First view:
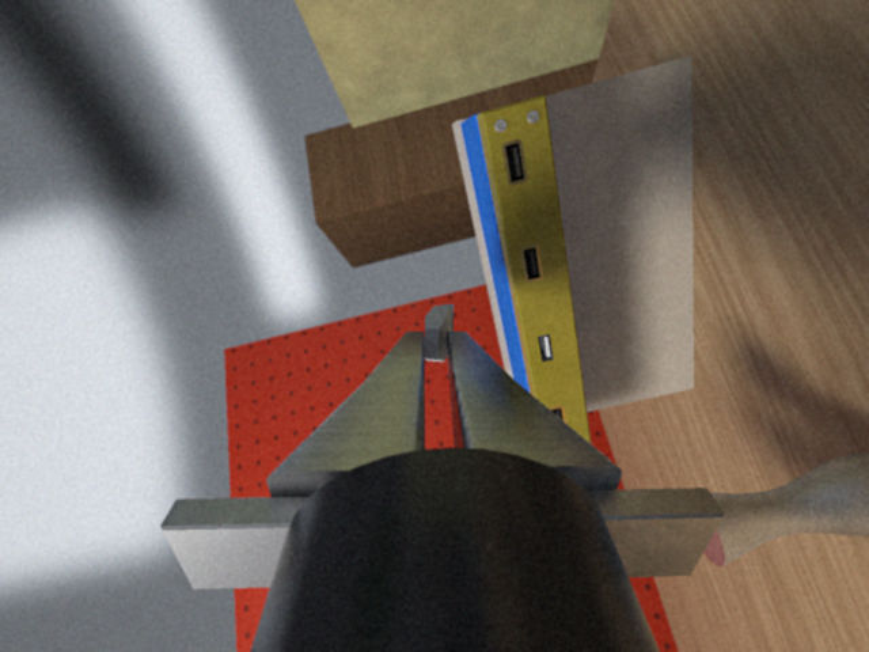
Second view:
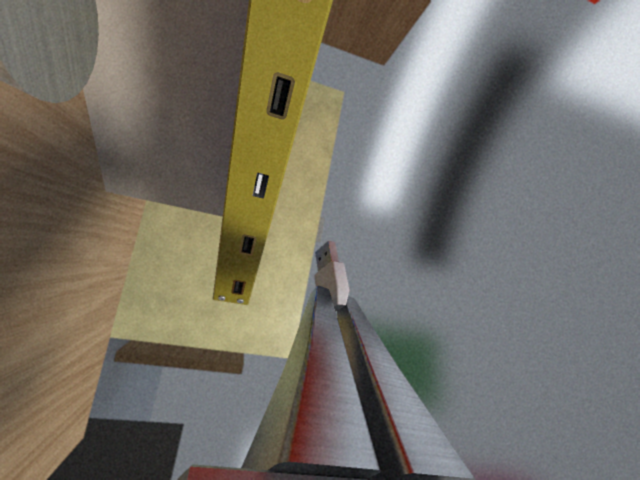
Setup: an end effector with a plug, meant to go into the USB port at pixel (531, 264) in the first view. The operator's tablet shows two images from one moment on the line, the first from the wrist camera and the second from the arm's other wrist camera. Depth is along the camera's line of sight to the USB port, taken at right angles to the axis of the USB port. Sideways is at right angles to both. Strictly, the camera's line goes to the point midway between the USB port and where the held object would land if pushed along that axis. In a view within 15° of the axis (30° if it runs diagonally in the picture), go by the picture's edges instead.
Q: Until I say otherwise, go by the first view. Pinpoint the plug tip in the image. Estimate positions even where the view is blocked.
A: (448, 318)
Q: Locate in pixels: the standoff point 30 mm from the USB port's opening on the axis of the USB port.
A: (555, 289)
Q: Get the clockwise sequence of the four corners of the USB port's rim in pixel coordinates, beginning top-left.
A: (523, 250), (535, 247), (540, 277), (528, 280)
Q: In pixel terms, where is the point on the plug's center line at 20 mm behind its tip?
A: (438, 333)
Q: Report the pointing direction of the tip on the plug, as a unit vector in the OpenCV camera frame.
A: [0.20, -0.25, 0.95]
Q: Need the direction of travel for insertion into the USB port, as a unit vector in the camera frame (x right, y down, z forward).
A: [-0.03, -0.38, 0.92]
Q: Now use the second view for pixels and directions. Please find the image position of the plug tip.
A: (324, 247)
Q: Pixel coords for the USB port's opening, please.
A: (247, 245)
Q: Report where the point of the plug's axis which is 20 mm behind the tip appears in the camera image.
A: (331, 284)
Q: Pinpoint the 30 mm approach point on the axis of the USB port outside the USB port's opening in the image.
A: (236, 296)
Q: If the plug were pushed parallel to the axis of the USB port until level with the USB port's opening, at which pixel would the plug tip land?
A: (324, 243)
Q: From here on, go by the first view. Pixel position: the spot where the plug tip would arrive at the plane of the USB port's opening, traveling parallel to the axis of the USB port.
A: (447, 316)
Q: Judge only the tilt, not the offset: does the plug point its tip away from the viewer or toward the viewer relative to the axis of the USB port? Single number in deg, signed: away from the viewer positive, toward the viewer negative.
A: 12
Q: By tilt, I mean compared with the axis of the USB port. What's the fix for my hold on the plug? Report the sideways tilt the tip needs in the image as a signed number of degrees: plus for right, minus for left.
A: -8°
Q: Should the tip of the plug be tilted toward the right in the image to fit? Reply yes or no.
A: no
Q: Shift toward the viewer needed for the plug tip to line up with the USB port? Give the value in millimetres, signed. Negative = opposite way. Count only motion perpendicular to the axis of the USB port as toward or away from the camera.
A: 5.4
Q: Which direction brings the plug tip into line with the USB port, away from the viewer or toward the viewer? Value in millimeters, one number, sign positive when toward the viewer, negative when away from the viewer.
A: 5.4
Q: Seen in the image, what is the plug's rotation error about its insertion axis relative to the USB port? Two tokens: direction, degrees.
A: clockwise 14
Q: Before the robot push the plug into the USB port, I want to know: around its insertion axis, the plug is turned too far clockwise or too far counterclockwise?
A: Too far clockwise
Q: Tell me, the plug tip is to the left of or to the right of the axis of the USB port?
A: left
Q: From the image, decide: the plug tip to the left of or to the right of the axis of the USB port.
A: left
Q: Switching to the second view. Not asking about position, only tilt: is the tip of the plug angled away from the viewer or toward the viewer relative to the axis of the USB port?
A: toward
